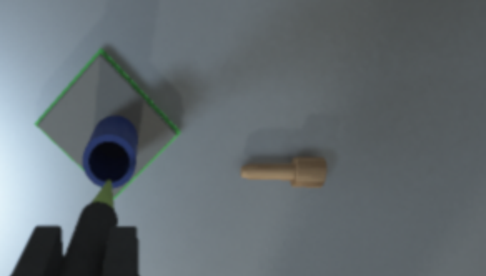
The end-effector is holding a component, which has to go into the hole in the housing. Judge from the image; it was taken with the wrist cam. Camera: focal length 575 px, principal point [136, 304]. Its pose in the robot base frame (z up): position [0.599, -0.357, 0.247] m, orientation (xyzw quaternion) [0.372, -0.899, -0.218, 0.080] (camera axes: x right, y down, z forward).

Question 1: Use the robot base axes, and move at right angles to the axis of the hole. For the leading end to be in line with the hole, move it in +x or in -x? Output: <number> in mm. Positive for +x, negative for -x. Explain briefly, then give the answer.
Move right ≈ -0.3 mm, along [-0.71, -0.70, 0.00]
Move down in the image ≈ -5.0 mm, along [-0.70, 0.71, 0.00]
x: -0.3 × -0.71 + -5.0 × -0.7 = 3.7 mm
Final answer: +3.7
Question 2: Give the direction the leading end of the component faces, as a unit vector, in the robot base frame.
[-0.02, 0.00, -1.00]
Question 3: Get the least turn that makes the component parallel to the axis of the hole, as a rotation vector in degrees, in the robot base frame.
[0, -1, 0]
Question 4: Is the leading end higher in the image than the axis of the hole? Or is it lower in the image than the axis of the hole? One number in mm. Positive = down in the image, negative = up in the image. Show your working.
Leading end at [109, 183], hole at [109, 162]
Gap along the axis ≈ 8.2 mm
Pushed straight in, it lands at [110, 176]
Its miss has a component of 14.6 px down in the image
Scale that way ≈ 2.9 px/mm
Offset = 14.6 / 2.9 = 5.0 mm
Final answer: +5.0
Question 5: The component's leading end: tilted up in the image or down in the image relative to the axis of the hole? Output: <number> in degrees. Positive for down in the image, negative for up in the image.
+1
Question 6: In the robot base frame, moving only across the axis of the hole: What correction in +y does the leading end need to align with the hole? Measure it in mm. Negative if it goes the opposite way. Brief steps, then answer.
Move right ≈ -0.3 mm, along [-0.71, -0.70, 0.00]
Move down in the image ≈ -5.0 mm, along [-0.70, 0.71, 0.00]
y: -0.3 × -0.7 + -5.0 × 0.71 = -3.3 mm
Final answer: -3.3
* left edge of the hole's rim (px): [88, 162]
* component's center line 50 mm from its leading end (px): [95, 232]
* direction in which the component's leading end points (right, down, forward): [0.03, -0.44, 0.90]
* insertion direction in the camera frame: [0.02, -0.45, 0.89]
